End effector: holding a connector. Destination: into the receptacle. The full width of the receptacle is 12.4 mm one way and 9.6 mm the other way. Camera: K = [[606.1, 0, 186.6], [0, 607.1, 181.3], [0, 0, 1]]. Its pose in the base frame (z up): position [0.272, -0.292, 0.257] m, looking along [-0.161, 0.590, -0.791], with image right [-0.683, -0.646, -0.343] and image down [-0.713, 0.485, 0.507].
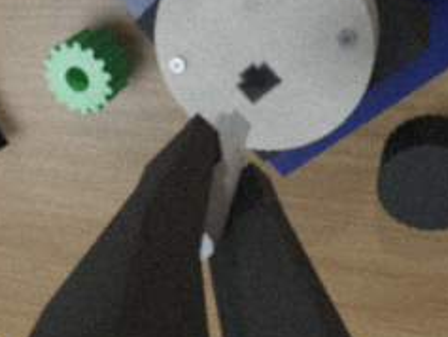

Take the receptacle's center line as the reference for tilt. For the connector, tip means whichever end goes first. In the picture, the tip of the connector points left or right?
left
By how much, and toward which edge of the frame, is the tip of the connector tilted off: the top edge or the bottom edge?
7° toward the top edge
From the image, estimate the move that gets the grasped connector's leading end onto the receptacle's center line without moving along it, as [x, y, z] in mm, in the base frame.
[0.0, 0.1, 0.0]
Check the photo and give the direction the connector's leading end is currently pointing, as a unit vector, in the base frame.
[0.15, -0.03, -0.99]
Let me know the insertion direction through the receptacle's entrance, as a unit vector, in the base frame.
[0.00, 0.00, -1.00]
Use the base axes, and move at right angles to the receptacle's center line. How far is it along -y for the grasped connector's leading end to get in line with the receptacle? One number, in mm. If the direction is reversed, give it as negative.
-0.1
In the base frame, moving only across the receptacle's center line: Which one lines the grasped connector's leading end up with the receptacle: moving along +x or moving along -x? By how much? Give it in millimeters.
0.0 mm
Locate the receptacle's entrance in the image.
[258, 83]
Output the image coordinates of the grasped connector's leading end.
[230, 126]
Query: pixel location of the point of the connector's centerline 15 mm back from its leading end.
[219, 157]
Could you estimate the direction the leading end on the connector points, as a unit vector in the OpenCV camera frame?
[0.26, -0.63, 0.74]
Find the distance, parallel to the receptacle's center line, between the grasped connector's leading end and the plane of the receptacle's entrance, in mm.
33.8 mm
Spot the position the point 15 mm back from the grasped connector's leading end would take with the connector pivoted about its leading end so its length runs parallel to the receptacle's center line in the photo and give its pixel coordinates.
[214, 150]
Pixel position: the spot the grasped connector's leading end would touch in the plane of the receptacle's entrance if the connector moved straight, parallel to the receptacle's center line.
[258, 83]
